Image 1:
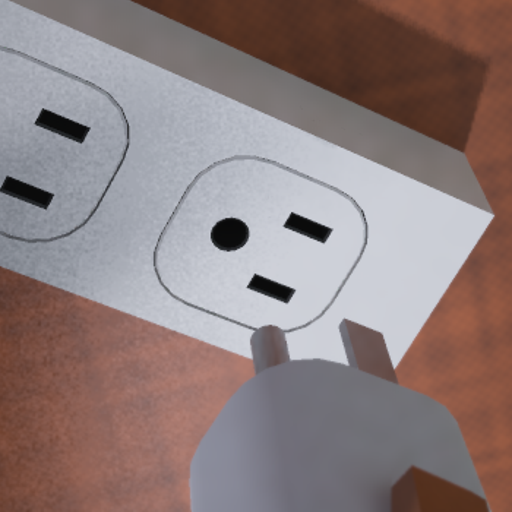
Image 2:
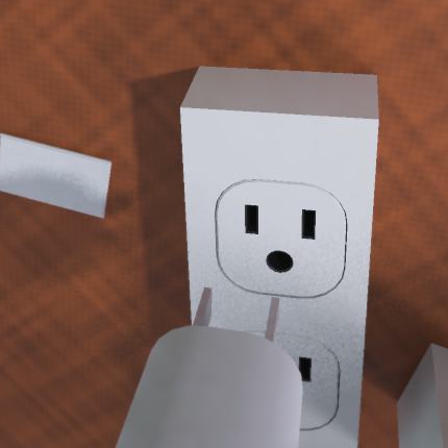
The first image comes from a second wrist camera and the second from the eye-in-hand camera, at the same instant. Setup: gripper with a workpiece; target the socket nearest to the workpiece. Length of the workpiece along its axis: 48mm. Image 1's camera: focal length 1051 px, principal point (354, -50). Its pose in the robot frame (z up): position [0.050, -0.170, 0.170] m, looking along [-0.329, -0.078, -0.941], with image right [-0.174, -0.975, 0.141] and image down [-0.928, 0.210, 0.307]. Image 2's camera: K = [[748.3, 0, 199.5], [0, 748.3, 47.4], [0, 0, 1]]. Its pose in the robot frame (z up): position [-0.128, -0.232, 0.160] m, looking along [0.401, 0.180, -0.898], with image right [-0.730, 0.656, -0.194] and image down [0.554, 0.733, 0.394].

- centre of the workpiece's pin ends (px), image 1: (304, 351)
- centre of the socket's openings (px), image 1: (262, 247)
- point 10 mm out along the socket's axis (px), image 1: (265, 284)
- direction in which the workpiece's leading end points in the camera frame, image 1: [-0.20, -0.33, 0.92]
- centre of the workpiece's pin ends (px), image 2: (240, 327)
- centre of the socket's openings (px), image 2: (279, 240)
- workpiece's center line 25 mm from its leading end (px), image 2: (217, 433)
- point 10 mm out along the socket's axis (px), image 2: (275, 270)
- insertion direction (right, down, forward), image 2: [0.19, -0.39, 0.90]
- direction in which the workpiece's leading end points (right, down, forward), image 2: [0.20, -0.34, 0.92]
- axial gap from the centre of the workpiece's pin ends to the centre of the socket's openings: 29.7 mm
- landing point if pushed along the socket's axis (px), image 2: (259, 231)
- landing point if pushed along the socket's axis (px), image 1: (286, 229)

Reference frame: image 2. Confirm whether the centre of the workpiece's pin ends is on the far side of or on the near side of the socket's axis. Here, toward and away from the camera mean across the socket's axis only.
near side

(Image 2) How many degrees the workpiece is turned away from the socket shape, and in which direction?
2° clockwise

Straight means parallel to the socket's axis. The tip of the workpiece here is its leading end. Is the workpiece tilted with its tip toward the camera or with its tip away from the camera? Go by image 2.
It's tilted 3° with its tip away from the camera.

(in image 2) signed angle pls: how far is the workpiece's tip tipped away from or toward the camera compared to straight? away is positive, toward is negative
+3°

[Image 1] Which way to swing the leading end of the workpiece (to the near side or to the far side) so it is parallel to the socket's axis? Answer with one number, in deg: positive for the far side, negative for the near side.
2

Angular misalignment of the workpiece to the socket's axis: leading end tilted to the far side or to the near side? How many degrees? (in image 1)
near side, 2°
